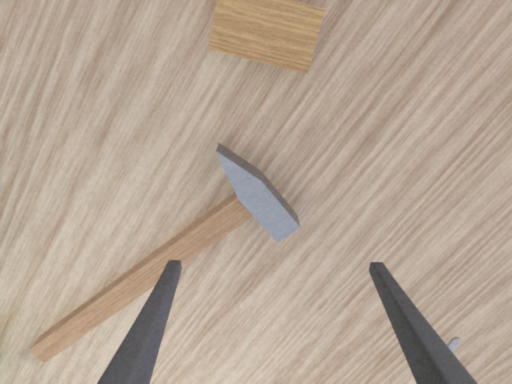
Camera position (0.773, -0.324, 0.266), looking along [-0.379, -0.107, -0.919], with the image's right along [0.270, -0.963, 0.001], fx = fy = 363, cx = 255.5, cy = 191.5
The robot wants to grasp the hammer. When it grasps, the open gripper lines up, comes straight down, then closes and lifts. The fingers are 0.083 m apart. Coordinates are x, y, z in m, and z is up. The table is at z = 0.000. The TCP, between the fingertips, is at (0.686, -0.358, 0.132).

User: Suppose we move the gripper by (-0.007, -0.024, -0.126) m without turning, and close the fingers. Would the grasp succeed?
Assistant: No.
